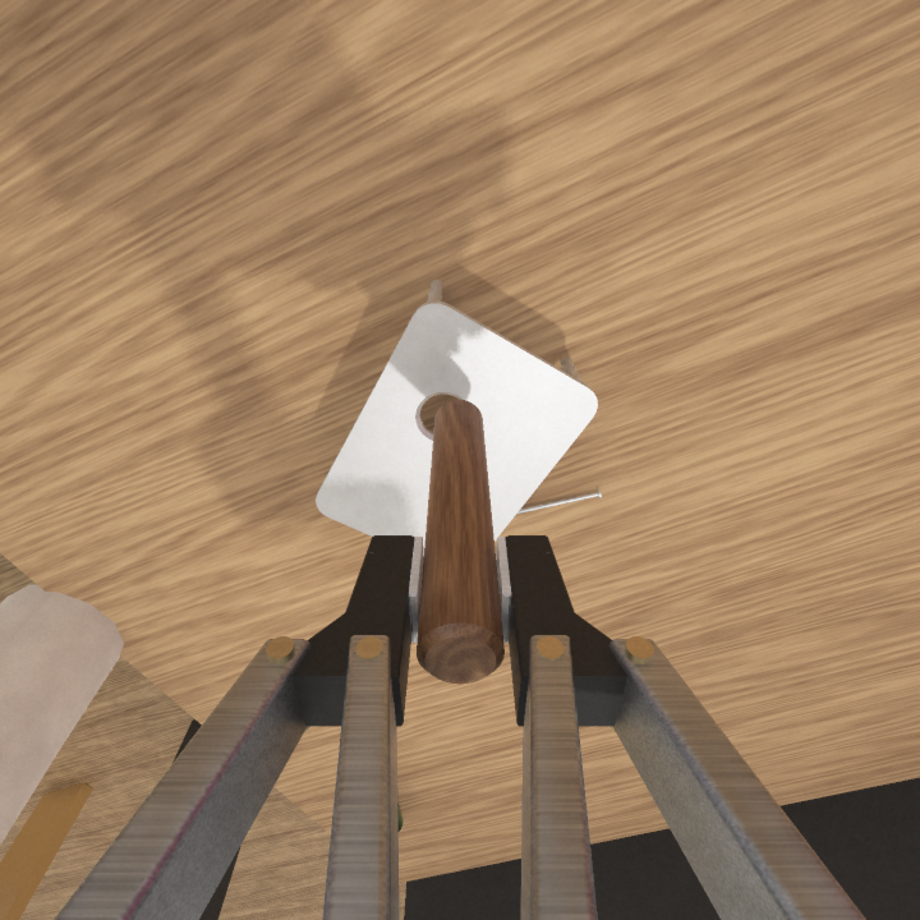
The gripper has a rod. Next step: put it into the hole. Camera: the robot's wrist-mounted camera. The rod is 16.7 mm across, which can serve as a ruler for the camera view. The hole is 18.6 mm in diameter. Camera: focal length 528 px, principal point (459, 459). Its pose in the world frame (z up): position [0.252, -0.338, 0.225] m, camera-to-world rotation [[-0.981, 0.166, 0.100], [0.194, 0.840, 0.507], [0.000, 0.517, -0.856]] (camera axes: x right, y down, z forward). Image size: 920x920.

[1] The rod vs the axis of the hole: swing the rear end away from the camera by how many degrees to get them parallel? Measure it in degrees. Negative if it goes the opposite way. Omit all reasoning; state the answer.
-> 0
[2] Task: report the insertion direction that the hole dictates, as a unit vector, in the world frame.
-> [0.00, 0.00, -1.00]
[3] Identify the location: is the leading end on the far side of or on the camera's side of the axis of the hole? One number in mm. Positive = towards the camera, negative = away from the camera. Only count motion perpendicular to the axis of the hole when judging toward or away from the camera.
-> 8.1
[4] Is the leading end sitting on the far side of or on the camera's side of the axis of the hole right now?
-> camera's side
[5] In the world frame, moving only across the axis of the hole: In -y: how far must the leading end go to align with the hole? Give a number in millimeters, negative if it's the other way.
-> -6.7
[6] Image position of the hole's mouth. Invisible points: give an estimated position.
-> (443, 418)
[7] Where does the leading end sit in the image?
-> (458, 419)
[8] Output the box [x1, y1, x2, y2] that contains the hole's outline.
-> [419, 396, 467, 439]
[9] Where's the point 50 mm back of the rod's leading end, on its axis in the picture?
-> (459, 503)
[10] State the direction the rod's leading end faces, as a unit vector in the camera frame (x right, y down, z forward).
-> [-0.01, -0.52, 0.86]
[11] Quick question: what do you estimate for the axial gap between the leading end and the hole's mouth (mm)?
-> 16.7 mm
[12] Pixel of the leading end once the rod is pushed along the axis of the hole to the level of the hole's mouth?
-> (458, 399)
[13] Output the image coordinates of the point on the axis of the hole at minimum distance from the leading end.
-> (442, 439)
